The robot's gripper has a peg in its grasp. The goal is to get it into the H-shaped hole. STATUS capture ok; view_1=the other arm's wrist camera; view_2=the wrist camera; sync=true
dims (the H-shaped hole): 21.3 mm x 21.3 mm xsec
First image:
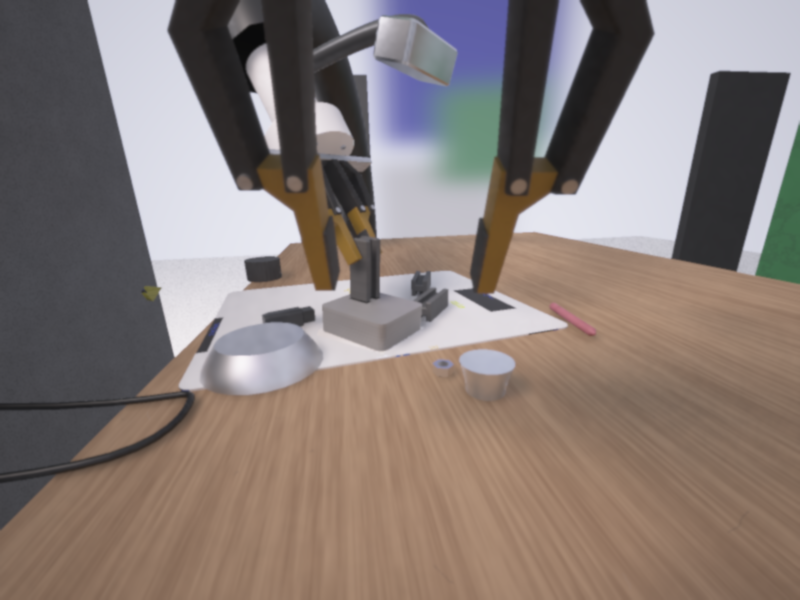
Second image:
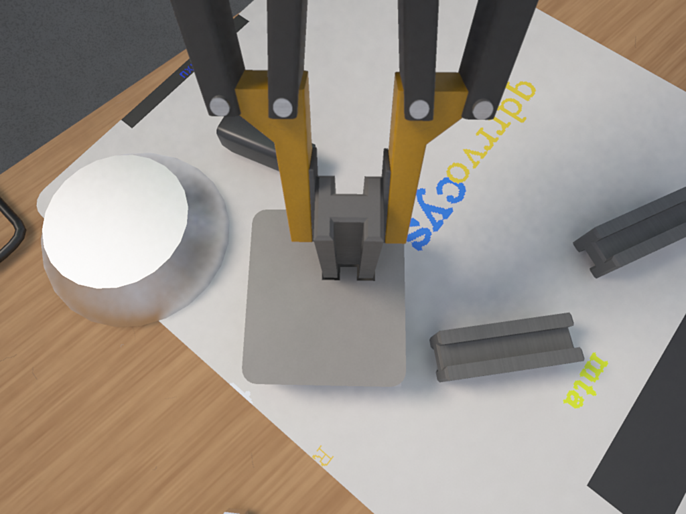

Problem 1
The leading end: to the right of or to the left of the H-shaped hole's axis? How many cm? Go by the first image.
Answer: 0.00 cm
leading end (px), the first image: (365, 297)
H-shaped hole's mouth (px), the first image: (365, 298)
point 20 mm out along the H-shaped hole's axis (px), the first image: (365, 277)
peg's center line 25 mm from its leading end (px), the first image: (365, 272)
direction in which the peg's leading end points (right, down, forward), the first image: [-0.03, 0.94, 0.34]
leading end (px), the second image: (348, 254)
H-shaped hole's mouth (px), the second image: (348, 254)
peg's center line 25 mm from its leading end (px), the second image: (348, 237)
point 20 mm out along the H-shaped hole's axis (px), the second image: (349, 241)
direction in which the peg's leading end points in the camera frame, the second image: [0.01, 0.24, 0.97]
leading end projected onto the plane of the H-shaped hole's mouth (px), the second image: (348, 254)
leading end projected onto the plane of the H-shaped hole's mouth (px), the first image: (365, 298)
